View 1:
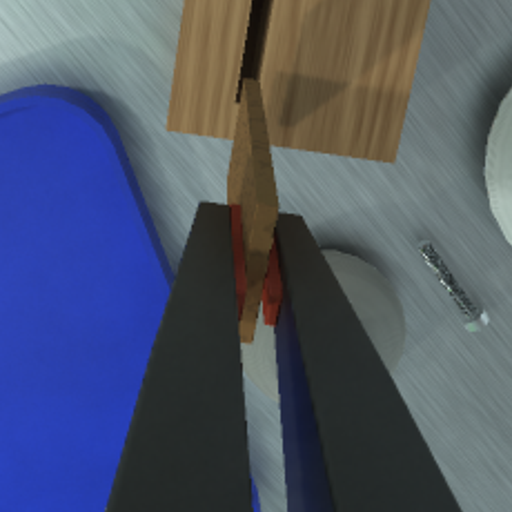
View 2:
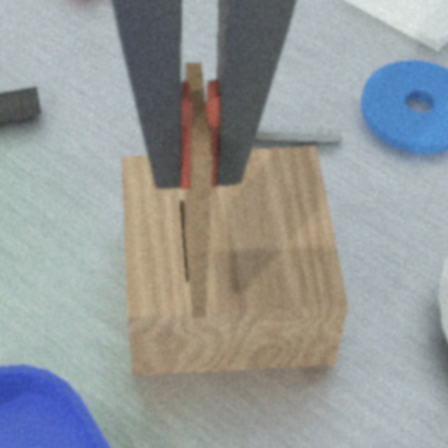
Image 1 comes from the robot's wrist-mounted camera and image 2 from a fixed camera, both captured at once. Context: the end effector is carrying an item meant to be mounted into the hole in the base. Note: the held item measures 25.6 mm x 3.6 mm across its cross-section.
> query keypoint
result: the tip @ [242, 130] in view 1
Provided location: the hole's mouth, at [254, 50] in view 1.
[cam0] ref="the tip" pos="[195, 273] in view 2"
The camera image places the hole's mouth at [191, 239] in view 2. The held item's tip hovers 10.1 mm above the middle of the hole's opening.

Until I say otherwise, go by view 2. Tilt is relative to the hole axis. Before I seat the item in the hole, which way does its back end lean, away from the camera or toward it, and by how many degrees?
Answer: Toward the camera, by 3 degrees.
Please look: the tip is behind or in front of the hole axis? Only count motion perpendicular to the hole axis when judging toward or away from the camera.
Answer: In front
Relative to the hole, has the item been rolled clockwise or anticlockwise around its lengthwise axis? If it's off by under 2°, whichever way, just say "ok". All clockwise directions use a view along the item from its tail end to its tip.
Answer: ok
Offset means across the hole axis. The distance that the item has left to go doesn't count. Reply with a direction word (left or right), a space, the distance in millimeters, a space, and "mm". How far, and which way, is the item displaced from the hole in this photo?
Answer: right 1.1 mm
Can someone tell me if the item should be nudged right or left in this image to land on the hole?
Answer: It should be nudged left.
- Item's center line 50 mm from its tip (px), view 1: [250, 225]
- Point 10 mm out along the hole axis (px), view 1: [256, 60]
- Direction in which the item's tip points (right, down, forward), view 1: [0.02, -0.32, 0.95]
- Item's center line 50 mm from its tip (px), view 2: [197, 159]
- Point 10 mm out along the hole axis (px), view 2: [191, 218]
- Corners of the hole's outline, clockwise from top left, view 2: [178, 200], [196, 199], [204, 281], [185, 282]
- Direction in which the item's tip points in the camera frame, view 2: [0.03, 0.64, 0.77]
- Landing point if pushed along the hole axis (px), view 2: [194, 293]
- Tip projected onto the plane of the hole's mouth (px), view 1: [241, 118]
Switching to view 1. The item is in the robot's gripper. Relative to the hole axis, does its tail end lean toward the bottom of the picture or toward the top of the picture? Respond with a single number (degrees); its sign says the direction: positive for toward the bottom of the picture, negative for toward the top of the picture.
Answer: 3
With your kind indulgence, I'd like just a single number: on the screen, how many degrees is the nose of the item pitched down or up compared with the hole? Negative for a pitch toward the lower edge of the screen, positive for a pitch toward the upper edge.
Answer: +3°
